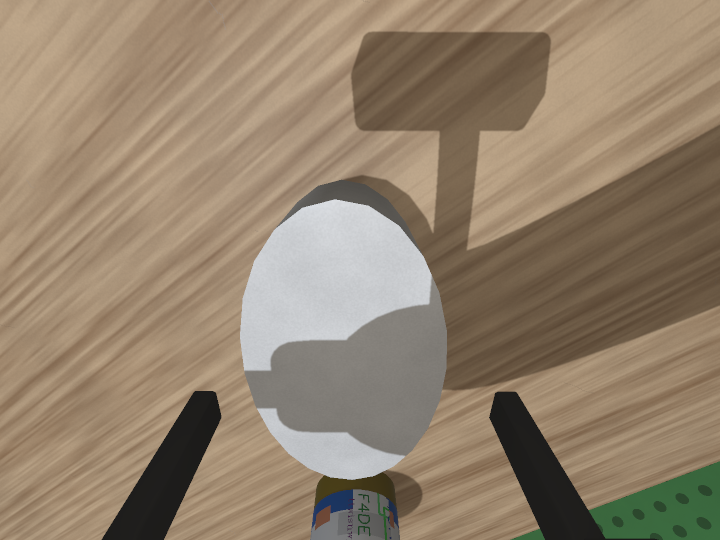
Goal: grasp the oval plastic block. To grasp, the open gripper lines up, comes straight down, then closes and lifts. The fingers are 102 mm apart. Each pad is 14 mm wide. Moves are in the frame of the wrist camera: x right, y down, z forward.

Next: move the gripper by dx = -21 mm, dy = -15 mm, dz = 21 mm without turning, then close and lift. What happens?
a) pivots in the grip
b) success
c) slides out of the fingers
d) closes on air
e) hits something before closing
e
